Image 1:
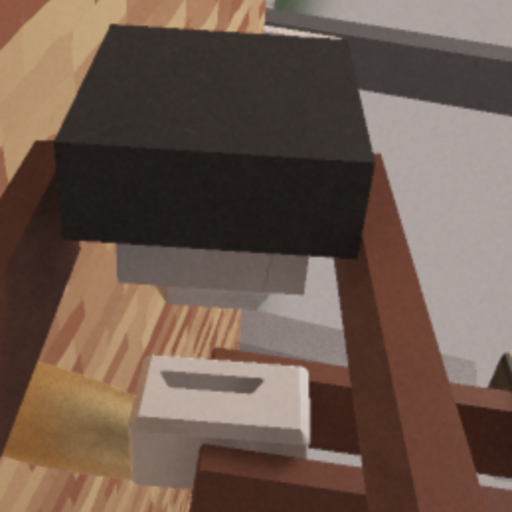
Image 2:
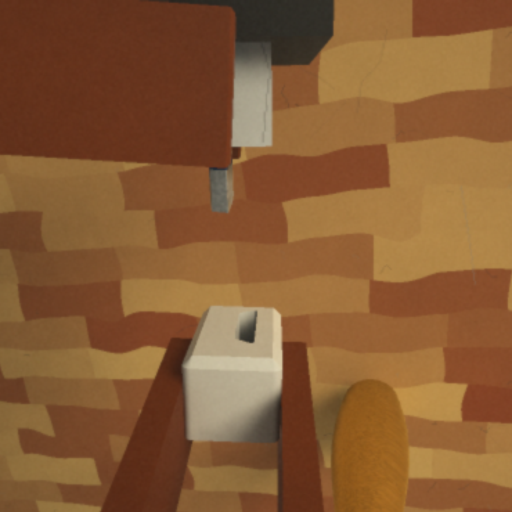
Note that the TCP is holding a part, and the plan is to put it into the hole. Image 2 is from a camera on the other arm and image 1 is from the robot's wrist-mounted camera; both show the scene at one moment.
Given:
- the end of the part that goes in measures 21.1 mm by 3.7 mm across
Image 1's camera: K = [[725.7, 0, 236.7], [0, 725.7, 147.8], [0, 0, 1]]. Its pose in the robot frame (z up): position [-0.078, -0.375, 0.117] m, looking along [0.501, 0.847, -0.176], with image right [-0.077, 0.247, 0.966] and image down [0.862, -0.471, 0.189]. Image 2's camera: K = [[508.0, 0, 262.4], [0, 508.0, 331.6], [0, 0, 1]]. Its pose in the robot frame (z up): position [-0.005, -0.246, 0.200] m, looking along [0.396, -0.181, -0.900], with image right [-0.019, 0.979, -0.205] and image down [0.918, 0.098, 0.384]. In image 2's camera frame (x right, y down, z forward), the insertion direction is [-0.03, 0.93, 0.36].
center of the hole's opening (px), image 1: (211, 382)
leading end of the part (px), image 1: (212, 300)
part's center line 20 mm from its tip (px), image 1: (216, 212)
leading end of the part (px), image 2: (222, 205)
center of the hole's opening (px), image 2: (246, 325)
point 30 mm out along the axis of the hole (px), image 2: (248, 191)
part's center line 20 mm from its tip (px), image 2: (218, 102)
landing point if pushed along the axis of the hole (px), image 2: (223, 324)
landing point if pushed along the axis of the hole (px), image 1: (209, 403)
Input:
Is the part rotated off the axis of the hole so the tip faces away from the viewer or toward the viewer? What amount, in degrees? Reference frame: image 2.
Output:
1 degree away
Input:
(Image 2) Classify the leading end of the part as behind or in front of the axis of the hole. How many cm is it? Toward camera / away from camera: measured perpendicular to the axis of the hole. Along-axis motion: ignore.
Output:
0.03 cm behind
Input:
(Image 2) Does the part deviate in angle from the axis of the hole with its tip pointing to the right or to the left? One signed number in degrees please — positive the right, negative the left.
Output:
+2
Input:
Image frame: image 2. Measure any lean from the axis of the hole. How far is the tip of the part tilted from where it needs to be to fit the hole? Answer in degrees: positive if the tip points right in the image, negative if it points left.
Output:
+2°
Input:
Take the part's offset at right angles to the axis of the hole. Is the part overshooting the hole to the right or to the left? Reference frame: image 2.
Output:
left
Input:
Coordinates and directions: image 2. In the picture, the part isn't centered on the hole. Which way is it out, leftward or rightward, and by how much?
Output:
Leftward, 5.4 mm
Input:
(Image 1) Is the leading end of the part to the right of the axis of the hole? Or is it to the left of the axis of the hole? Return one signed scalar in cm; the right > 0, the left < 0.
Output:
-0.03
